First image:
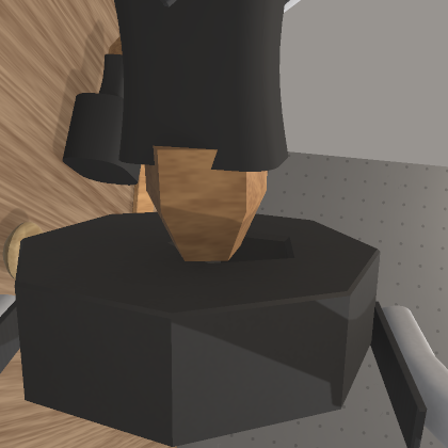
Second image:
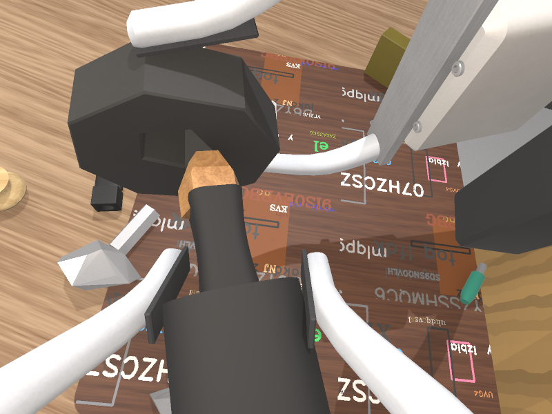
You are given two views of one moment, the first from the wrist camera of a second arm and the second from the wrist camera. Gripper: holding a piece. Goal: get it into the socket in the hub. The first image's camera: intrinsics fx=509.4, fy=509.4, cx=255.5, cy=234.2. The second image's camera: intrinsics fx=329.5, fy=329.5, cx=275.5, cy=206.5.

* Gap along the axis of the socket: 1.4 mm
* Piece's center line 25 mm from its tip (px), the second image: [217, 225]
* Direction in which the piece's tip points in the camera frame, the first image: [-0.01, 0.94, 0.35]

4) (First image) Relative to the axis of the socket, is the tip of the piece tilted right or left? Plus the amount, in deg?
1.6° right

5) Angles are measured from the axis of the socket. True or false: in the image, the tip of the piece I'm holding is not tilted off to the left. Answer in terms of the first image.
True
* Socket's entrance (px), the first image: [236, 244]
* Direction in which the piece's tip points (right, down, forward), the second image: [-0.21, -0.92, 0.32]

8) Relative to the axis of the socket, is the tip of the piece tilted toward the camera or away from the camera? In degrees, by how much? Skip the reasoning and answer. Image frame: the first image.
6.3° away

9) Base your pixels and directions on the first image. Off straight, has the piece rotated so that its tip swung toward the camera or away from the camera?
Away from the camera
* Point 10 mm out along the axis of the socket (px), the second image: [175, 176]
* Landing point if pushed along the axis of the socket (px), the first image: [207, 257]

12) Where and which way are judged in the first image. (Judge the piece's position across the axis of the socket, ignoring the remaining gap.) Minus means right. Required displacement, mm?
-5.4 mm

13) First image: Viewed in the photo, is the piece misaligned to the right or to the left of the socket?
Left
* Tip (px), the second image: [206, 158]
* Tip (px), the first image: [207, 249]

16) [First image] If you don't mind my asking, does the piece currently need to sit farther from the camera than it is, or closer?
farther

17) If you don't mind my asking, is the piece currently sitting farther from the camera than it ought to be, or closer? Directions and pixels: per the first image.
closer
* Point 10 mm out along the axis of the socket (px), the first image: [237, 194]
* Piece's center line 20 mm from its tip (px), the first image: [204, 138]
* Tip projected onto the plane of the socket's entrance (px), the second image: [206, 154]
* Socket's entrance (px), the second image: [175, 149]

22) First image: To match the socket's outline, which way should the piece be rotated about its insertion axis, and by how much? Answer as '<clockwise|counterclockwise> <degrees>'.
counterclockwise 14.6

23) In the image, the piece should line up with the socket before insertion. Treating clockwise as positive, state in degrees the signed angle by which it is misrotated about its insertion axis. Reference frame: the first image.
+14.6°
